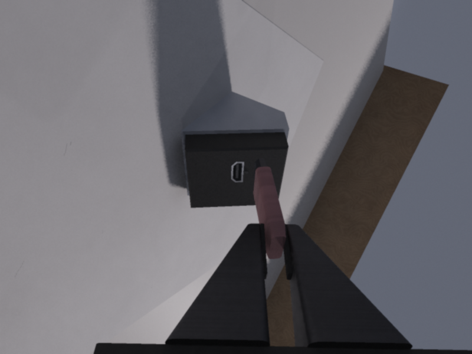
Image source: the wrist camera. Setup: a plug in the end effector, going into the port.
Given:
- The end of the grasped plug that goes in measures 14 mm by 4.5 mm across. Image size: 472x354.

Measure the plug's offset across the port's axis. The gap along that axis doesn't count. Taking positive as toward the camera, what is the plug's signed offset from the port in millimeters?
+16.2 mm
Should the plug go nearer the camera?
No
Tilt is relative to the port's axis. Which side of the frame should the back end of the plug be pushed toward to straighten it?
Left
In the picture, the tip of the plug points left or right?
left
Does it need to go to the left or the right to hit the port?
left
